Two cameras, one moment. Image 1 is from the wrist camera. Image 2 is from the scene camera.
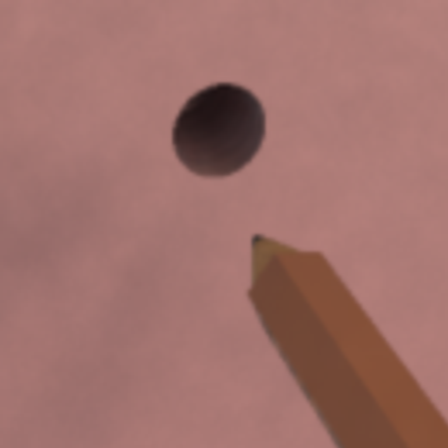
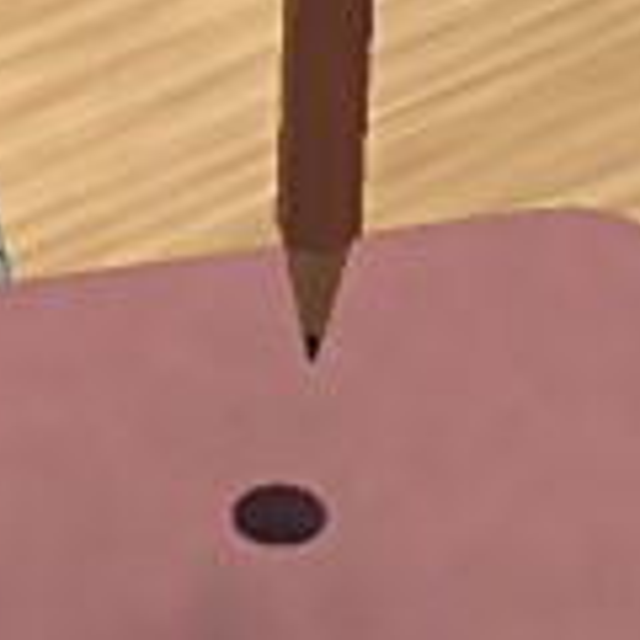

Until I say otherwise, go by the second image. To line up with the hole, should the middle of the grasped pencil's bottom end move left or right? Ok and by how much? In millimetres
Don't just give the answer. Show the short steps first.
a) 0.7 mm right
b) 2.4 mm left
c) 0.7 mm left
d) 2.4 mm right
Leading end at [311, 358], hole at [279, 515]
Gap along the axis ≈ 21.3 mm
Pushed straight in, it lands at [303, 537]
Its miss has a component of 25.1 px right
Scale that way ≈ 10.4 px/mm
Offset = 25.1 / 10.4 = 2.4 mm
=> b
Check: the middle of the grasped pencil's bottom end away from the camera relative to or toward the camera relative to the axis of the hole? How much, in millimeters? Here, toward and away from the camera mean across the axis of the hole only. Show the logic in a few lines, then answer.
The second image: leading end at [311, 358], hole at [279, 515]
The first image: leading end at [256, 238], hole at [219, 131]
Let g be the gap along the axis, d the offset away from the second image's camera, and s the offset to the right in the second image
s ≈ 2.4 mm
In the second image it looks 14.2 mm out along the axis: 0.76 g + 0.65 d = 14.2
In the first image it looks -2.9 mm across the axis (right is positive): 1.0 d + 0.09 s = -2.9
Solving: g = 21.3 mm, d = -3.1 mm
=> 3.1 mm toward
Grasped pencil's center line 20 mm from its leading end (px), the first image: [307, 314]
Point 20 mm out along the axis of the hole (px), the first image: [263, 192]
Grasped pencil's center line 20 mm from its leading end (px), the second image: [320, 177]
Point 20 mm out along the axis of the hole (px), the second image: [286, 347]
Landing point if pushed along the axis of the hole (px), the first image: [210, 170]
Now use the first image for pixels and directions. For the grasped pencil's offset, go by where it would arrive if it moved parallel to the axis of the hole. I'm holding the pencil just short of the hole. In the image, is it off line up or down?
down
